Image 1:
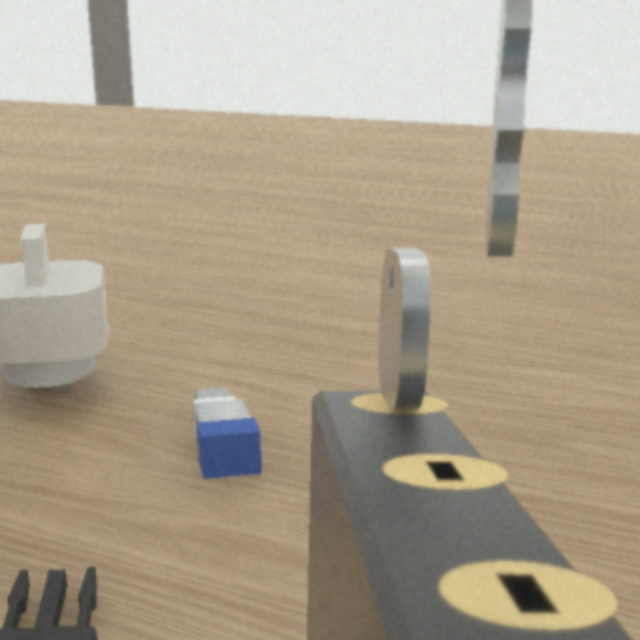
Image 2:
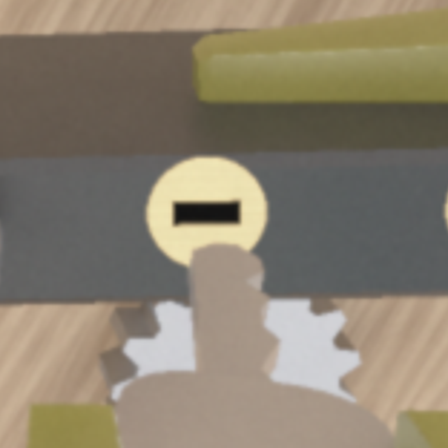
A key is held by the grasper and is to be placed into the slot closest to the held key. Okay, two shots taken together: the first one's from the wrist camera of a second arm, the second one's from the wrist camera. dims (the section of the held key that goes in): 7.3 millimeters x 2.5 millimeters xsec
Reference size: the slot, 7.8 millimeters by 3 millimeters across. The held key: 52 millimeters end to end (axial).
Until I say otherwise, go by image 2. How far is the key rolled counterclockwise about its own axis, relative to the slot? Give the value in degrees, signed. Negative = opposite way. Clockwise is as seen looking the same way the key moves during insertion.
-9
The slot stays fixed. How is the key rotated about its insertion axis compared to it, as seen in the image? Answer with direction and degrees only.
clockwise 9 degrees
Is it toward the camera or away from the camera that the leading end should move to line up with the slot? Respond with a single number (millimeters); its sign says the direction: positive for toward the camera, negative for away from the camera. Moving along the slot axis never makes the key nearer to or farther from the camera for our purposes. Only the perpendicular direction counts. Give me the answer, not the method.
-4
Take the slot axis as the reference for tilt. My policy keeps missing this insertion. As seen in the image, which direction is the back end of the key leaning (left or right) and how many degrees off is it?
Left, 2 degrees
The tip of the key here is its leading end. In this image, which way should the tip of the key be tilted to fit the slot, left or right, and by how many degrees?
Left, 2 degrees
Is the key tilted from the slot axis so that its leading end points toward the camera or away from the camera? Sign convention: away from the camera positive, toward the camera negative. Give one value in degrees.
1
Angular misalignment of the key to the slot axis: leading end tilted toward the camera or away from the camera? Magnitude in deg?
1° away
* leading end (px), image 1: (499, 256)
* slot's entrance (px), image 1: (444, 471)
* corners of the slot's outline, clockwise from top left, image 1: (424, 461), (451, 461), (465, 481), (437, 481)
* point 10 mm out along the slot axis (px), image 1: (449, 380)
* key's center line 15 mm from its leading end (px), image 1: (509, 103)
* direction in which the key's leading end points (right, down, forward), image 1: [-0.02, 0.97, 0.22]
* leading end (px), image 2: (225, 255)
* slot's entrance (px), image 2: (206, 213)
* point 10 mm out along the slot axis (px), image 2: (214, 246)
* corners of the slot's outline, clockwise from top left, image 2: (172, 201), (241, 199), (241, 224), (172, 226)
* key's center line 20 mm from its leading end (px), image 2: (238, 341)
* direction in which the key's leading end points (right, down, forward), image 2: [0.07, -0.26, 0.96]
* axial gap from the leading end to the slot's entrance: 23 mm
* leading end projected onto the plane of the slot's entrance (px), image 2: (205, 176)
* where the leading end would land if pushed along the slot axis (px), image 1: (484, 471)
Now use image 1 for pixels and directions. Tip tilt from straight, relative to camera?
3° toward the camera.
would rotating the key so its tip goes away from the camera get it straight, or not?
yes
